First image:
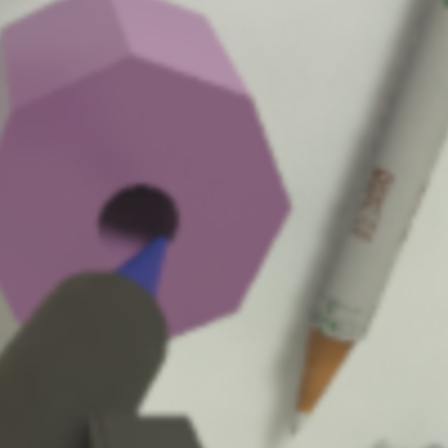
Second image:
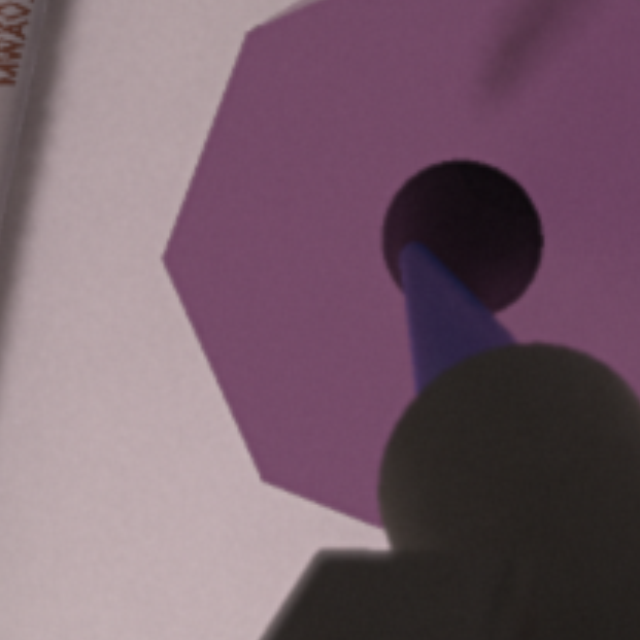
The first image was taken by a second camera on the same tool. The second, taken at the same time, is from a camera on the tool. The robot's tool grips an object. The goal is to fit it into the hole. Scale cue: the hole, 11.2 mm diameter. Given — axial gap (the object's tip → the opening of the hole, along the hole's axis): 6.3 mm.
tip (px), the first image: (160, 244)
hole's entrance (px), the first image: (138, 222)
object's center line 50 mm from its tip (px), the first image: (65, 390)
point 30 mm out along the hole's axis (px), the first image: (168, 327)
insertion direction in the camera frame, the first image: [0.00, -0.55, 0.84]
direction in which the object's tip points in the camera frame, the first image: [0.32, -0.42, 0.85]
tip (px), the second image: (414, 256)
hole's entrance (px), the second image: (462, 240)
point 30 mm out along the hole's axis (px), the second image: (382, 359)
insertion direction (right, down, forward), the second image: [0.05, -0.06, 1.00]
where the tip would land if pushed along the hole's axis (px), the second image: (430, 235)
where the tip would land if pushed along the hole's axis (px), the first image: (154, 224)
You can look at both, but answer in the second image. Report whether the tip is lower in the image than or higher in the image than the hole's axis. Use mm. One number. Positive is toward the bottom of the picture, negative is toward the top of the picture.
-0.3
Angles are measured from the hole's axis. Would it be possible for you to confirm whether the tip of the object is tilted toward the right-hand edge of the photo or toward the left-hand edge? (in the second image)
It is tilted toward the left-hand edge.
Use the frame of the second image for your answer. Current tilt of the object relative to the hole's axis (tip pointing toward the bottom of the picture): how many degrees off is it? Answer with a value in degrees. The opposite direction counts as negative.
-7.0
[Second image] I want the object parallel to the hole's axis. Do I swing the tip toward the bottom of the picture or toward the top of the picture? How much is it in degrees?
down, 7.0 degrees
